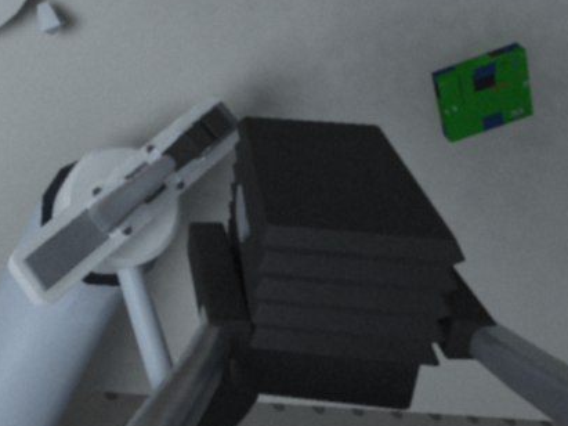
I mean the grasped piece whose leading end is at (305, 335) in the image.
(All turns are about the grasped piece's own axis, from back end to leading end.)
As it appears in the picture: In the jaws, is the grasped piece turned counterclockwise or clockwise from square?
clockwise
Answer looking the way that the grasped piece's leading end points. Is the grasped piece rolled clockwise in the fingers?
yes
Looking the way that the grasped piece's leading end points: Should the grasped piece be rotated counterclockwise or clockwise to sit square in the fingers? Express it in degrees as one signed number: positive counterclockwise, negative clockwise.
6.7
